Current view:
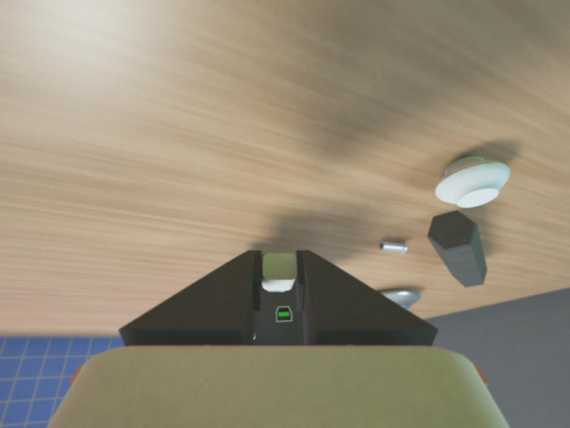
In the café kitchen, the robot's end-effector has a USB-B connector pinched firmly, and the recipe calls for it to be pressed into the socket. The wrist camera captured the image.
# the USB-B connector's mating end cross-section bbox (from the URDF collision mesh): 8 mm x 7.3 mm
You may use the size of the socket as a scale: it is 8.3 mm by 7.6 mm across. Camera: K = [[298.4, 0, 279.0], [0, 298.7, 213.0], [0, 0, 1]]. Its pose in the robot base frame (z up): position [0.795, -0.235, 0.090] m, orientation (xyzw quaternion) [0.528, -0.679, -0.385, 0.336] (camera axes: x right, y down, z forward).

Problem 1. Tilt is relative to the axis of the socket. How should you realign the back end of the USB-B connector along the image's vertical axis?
Tilt it up
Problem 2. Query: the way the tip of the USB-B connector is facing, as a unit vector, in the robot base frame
[-0.96, 0.27, -0.05]
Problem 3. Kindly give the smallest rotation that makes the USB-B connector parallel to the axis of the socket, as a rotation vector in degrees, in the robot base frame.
[1, 3, 0]
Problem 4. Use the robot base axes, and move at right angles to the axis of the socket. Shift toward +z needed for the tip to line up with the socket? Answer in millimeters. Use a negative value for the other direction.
7
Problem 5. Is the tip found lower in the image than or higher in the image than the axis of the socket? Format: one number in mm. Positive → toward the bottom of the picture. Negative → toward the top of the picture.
-6
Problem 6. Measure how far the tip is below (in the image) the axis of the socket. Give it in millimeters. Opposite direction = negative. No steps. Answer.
-6
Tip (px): (276, 284)
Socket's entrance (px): (283, 313)
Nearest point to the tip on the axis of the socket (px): (290, 297)
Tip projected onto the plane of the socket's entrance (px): (272, 302)
